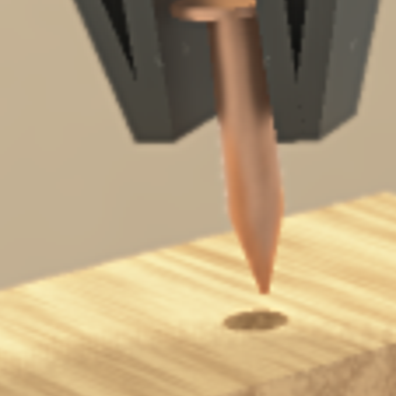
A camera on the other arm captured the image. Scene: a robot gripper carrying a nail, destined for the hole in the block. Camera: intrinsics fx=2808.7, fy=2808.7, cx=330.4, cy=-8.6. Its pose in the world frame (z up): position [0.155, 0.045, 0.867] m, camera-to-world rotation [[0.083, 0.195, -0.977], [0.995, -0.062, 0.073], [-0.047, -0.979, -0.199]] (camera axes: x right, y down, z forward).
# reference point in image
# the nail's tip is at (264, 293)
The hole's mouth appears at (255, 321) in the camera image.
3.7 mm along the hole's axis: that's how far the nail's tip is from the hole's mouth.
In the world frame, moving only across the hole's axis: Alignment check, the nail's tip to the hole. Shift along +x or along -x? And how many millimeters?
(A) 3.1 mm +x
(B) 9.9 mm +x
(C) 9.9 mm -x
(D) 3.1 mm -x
D
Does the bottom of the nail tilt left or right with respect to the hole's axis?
right
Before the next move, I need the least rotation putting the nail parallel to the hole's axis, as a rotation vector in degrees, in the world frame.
[-3, 1, 0]
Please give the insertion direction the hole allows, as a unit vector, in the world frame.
[0.00, 0.00, -1.00]
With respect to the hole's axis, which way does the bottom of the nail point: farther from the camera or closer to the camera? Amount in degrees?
closer, 1 deg
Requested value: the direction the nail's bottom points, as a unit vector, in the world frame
[0.02, 0.05, -1.00]
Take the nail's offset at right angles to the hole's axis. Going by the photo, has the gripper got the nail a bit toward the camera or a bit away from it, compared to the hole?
A bit toward the camera, 3.1 mm.
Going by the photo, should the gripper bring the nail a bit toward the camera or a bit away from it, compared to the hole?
A bit away from the camera, 3.1 mm.
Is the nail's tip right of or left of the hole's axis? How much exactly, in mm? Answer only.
right, 1.0 mm
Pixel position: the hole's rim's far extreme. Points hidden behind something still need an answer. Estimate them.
(255, 310)
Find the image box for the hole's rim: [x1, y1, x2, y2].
[222, 310, 288, 331]
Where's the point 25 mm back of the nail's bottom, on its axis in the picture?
(238, 36)
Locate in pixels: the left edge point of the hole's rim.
(222, 323)
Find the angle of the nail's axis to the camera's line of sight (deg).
73 deg
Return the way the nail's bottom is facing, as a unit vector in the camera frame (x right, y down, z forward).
[0.09, 0.98, 0.18]
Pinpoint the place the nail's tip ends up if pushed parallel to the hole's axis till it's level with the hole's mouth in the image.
(266, 330)
